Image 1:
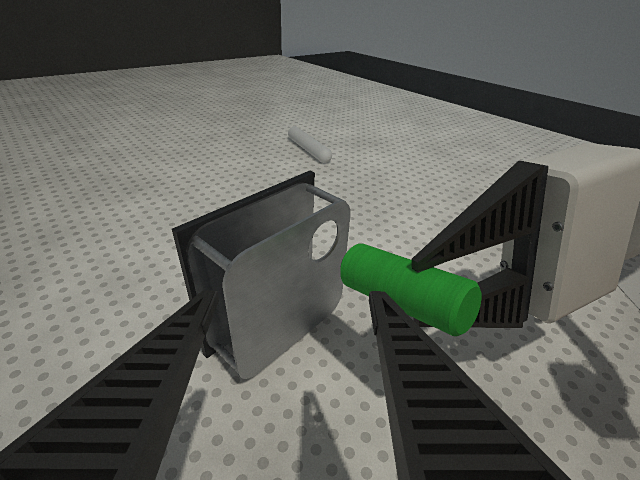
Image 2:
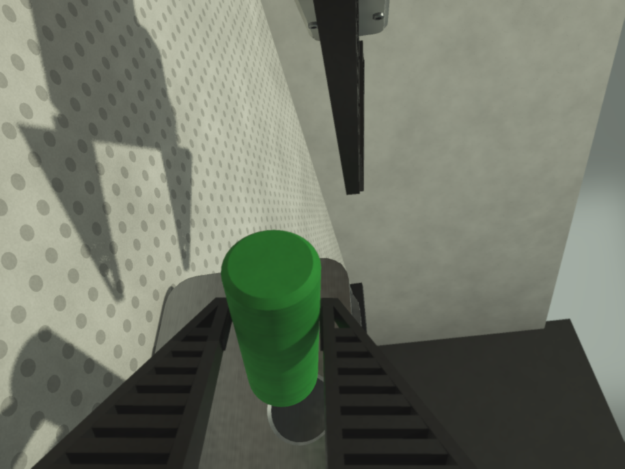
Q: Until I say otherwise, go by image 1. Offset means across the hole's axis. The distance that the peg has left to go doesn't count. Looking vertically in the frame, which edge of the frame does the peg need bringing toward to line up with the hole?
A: The top edge

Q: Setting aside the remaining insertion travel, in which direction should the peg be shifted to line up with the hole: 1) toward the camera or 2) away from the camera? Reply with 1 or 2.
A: 2

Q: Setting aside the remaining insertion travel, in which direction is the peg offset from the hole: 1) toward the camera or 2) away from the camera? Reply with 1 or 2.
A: 1

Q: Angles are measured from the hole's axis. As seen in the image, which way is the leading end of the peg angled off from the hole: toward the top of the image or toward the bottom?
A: bottom

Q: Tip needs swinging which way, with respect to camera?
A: Toward the camera.
